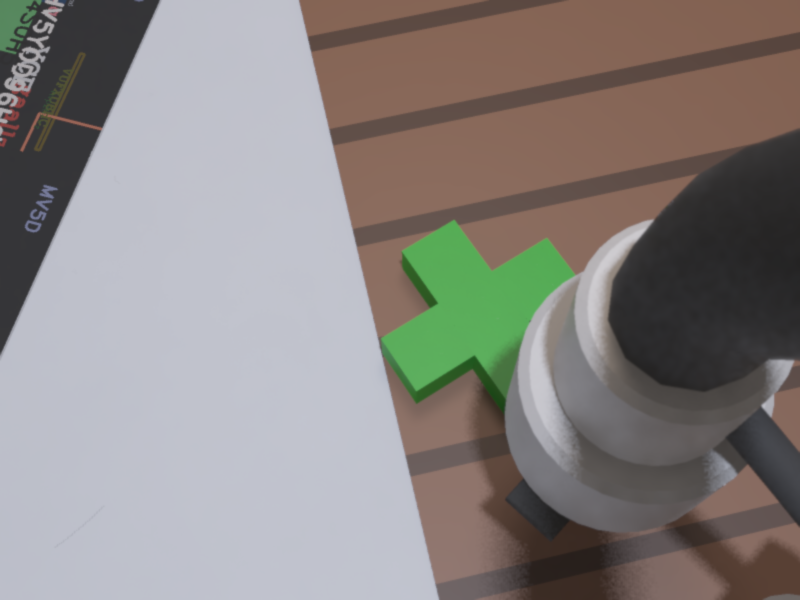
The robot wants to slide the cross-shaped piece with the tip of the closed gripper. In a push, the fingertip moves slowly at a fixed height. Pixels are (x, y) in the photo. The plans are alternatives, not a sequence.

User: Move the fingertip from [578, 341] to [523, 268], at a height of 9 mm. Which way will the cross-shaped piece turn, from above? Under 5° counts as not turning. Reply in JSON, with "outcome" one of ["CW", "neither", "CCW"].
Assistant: {"outcome": "CCW"}

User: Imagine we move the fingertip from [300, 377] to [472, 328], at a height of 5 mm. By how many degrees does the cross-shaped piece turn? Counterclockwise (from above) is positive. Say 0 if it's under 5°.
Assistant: 0

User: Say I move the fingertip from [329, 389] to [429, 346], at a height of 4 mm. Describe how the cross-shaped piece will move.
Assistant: It slides along with almost no turn.

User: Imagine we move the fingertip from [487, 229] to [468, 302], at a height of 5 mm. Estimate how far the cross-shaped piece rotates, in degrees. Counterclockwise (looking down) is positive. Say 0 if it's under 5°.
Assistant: 17

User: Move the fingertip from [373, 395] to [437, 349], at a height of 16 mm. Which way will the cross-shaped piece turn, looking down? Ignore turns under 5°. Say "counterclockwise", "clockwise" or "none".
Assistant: none

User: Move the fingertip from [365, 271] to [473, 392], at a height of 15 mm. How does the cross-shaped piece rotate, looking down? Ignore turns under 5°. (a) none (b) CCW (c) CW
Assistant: b

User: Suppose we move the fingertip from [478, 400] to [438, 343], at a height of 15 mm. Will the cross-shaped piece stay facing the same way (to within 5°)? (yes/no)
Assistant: no

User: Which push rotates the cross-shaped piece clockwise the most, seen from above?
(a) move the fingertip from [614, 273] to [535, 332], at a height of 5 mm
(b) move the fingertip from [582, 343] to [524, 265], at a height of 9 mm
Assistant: (a)

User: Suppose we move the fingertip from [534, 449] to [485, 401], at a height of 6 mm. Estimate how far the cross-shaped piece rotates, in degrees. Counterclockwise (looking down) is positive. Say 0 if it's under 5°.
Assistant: -11

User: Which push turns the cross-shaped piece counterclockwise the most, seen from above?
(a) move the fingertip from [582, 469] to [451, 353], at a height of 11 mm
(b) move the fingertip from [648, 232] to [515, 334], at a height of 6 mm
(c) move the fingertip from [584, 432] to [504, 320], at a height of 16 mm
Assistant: (c)
